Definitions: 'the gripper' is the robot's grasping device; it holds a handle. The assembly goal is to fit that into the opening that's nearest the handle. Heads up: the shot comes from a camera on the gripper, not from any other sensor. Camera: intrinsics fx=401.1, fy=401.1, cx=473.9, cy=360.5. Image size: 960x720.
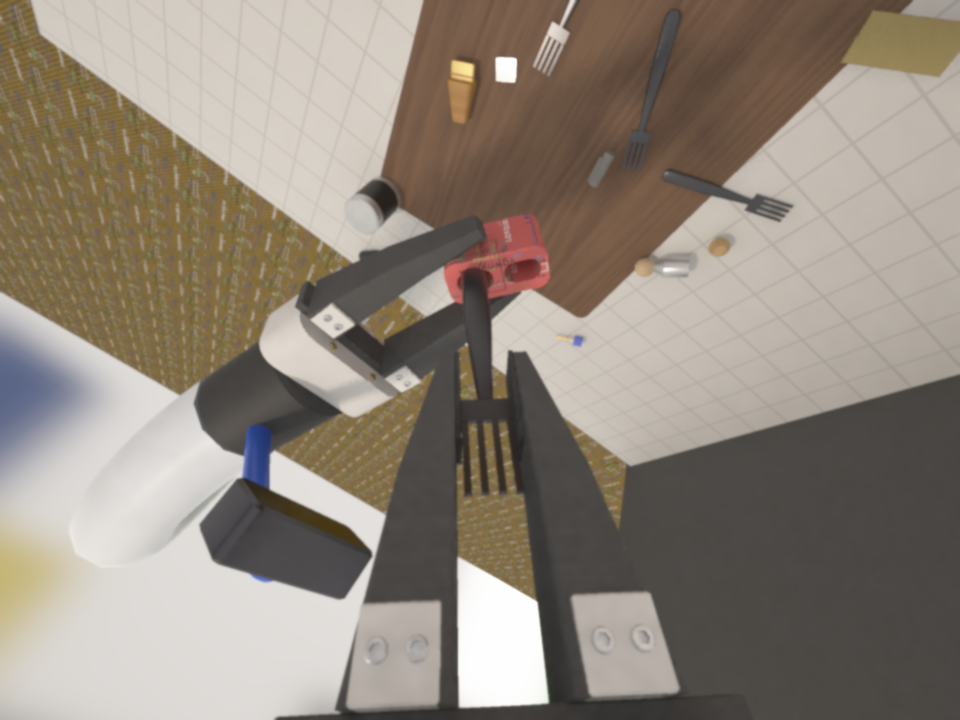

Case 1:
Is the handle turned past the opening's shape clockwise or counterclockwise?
clockwise

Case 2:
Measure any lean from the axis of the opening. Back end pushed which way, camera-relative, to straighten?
Away from the camera.

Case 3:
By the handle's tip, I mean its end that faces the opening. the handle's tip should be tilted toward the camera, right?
yes

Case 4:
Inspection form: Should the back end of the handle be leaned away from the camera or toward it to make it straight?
The back end should be leaned 1.9° away from the camera.

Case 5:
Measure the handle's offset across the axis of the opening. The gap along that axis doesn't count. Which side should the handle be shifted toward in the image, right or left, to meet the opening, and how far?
Right, 1.0 mm

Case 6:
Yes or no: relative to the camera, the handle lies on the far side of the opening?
No

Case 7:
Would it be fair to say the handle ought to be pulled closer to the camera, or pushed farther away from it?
pushed

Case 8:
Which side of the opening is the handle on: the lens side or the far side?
the lens side
